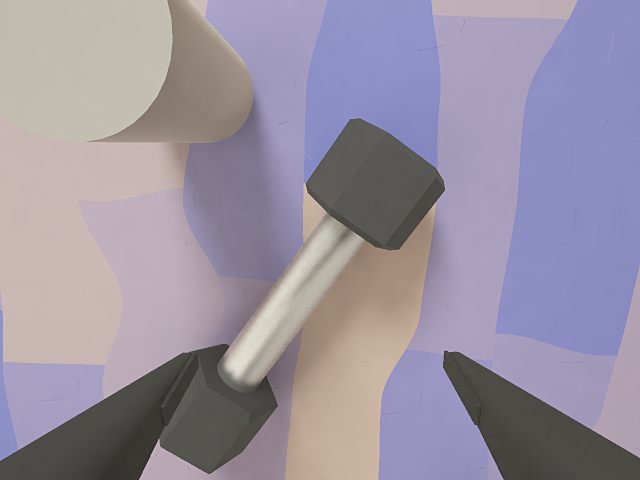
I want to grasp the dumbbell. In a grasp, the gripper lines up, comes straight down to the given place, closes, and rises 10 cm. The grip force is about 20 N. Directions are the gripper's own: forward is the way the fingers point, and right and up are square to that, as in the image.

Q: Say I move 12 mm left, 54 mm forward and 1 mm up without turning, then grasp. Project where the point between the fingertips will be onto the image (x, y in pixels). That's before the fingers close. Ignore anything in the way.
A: (296, 299)

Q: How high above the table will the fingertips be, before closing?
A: 30 mm

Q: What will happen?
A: It slips out of the fingers as they lift.

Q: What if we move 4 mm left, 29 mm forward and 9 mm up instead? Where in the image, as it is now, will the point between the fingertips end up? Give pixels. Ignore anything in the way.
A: (311, 303)

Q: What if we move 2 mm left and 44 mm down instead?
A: (315, 463)

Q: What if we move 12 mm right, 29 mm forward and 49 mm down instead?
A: (347, 423)

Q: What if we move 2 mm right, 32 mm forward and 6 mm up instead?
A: (324, 307)

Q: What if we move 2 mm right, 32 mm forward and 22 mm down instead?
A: (325, 367)

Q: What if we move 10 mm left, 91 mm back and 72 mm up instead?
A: (214, 171)
